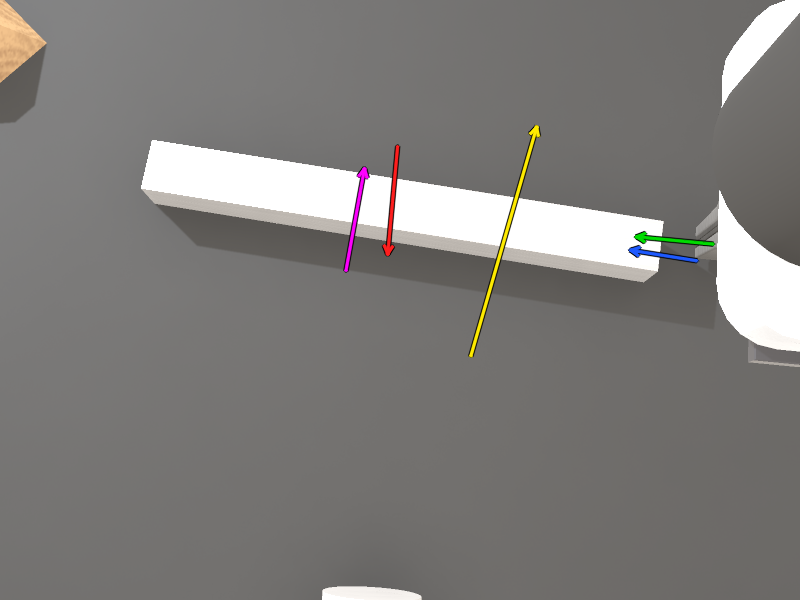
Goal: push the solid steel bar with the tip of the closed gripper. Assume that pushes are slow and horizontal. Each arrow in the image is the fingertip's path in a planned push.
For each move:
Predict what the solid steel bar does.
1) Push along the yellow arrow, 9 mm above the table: It slides, and turns counterclockwise by about 30° (seen from above).
